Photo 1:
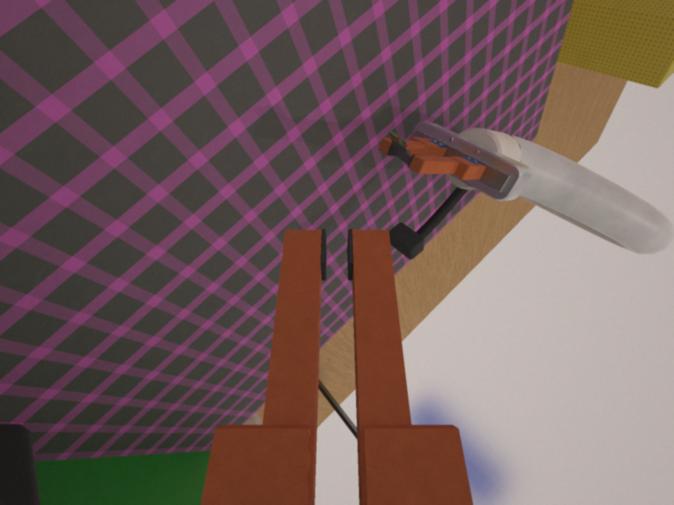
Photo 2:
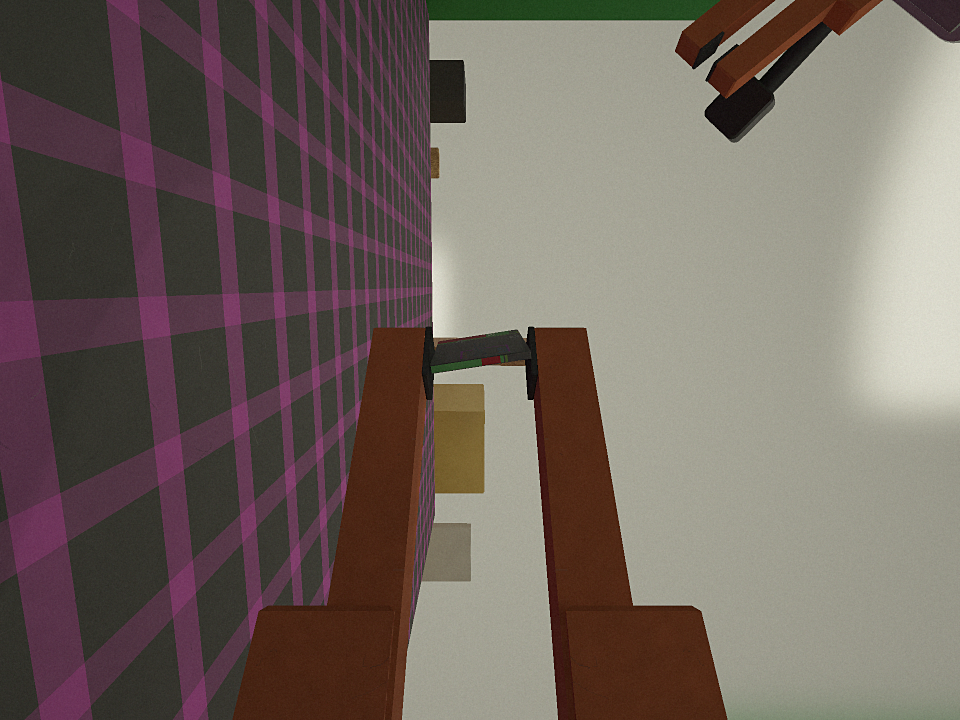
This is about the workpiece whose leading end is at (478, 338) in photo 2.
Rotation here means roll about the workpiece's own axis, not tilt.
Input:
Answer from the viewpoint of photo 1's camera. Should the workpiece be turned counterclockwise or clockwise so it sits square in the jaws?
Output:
counterclockwise

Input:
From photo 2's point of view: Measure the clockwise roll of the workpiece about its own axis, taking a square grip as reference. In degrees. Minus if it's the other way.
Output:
-9
